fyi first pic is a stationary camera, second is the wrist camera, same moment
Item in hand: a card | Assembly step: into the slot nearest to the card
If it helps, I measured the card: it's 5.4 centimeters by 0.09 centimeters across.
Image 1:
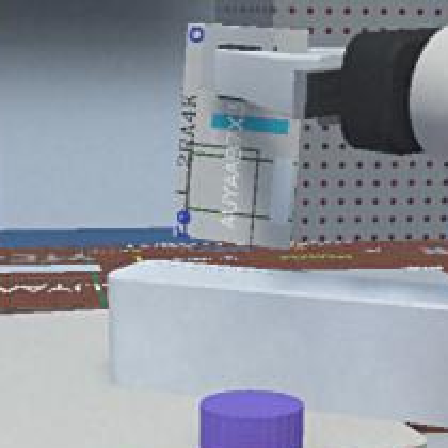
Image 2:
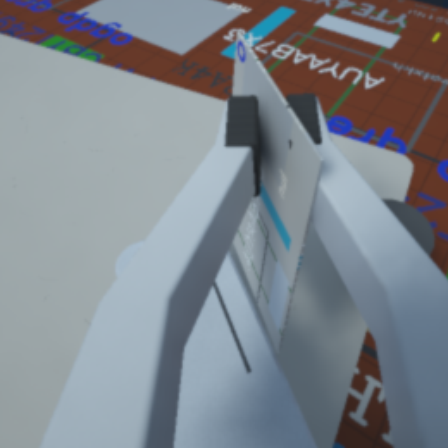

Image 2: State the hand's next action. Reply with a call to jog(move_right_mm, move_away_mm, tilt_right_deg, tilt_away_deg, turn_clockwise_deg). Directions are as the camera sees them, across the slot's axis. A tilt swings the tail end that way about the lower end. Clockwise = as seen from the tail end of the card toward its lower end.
jog(-10.5, -0.8, -6, 1, -2)

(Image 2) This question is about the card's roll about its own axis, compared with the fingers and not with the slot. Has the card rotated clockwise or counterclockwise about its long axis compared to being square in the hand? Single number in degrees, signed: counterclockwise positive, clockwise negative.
22
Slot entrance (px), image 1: (215, 268)
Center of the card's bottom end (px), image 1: (230, 242)
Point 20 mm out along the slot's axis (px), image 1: (215, 220)
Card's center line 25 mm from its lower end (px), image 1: (235, 181)
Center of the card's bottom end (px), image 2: (248, 278)
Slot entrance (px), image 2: (220, 298)
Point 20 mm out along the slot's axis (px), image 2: (217, 266)
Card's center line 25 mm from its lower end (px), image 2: (254, 234)
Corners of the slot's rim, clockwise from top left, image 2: (195, 241), (199, 240), (250, 368), (246, 370)
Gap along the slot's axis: 9.5 mm
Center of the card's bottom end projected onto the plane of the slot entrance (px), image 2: (249, 292)
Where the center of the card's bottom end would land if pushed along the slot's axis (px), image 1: (230, 265)

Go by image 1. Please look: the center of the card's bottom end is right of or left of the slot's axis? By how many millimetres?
6.4 mm right

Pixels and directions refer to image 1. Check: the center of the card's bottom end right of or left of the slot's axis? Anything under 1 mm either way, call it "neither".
Right

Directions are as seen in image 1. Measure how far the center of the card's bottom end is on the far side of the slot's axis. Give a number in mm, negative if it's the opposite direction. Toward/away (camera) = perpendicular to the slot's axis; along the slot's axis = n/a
8.4

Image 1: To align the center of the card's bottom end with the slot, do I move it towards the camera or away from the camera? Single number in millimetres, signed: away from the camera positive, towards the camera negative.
-8.4

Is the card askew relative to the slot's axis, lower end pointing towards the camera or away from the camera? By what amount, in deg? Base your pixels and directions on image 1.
4° towards

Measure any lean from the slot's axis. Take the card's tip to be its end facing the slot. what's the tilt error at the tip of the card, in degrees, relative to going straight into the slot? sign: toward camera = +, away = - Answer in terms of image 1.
+4°
